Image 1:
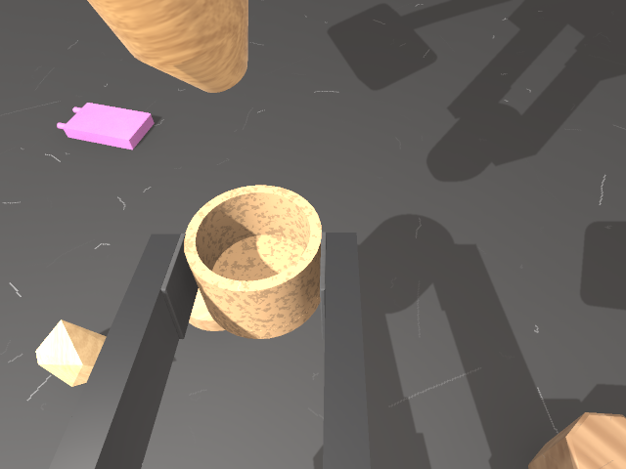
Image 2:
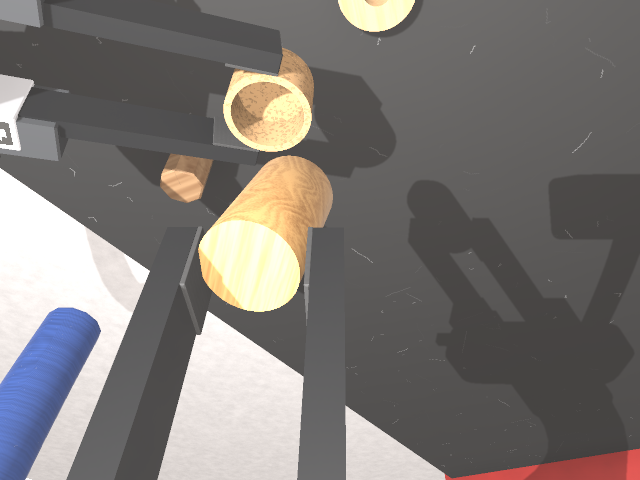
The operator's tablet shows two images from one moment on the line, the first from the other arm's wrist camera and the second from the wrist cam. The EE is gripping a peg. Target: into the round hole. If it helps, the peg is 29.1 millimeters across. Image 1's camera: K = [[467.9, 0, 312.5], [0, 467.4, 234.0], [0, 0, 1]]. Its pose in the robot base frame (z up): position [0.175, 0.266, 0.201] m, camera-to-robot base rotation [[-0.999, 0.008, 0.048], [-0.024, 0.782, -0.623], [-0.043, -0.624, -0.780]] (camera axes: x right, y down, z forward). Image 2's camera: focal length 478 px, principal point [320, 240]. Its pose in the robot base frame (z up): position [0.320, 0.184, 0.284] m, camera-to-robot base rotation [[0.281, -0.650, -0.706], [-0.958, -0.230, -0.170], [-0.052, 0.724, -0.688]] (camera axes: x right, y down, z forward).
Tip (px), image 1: [222, 70]

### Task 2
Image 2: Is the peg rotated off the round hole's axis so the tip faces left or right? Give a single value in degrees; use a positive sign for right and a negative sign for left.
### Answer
12.3

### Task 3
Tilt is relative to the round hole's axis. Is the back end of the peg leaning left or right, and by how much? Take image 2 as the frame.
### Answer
Left, 12.3°
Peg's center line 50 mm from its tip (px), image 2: [266, 237]
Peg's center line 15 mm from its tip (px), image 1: [191, 21]
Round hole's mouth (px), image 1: [253, 233]
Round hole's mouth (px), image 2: [267, 115]
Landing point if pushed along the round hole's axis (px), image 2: [309, 119]
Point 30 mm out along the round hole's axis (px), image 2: [259, 156]
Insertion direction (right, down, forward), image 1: [0.04, 0.64, 0.77]
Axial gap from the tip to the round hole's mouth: 40.4 mm
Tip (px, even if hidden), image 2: [304, 176]
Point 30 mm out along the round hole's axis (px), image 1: [235, 152]

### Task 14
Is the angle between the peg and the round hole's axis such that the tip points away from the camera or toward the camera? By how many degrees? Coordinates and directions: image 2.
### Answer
Away, 15.5°

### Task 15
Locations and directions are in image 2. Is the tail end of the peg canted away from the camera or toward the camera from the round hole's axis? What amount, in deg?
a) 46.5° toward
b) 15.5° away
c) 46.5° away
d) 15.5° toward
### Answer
d
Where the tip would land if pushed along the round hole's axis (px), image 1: [246, 188]
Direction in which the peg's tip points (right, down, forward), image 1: [0.28, 0.41, 0.87]

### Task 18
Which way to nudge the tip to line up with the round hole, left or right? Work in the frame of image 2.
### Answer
Left
